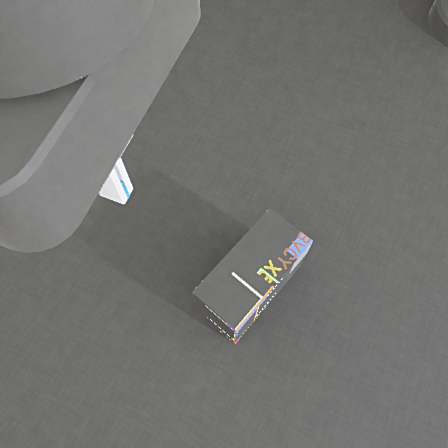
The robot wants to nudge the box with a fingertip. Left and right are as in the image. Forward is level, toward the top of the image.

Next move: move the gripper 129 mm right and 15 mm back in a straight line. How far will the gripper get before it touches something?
All the way
